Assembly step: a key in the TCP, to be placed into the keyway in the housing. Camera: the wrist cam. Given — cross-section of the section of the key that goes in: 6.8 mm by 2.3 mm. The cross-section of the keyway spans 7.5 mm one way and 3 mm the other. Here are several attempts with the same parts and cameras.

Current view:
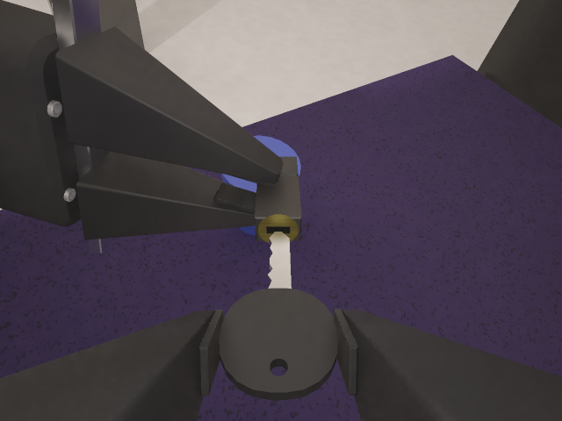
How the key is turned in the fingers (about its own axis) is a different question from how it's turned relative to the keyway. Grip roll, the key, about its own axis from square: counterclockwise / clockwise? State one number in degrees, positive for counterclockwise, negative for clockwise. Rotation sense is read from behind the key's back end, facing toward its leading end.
0

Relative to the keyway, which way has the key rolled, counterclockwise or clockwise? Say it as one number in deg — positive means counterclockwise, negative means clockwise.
0

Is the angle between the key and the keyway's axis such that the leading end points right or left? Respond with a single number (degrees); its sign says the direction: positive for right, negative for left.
0

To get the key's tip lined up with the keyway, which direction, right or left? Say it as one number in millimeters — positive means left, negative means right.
0.0

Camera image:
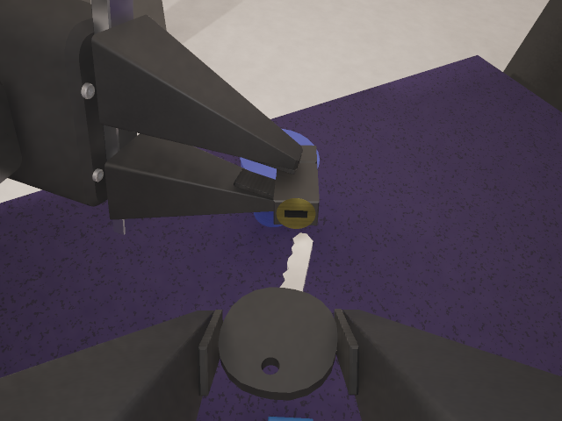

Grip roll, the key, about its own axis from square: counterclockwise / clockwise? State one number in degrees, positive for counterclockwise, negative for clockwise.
+1

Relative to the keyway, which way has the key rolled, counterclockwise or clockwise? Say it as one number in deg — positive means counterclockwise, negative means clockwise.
+1

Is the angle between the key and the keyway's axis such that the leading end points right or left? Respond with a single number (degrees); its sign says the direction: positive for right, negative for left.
+9

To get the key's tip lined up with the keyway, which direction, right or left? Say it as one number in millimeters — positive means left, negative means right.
+2.5
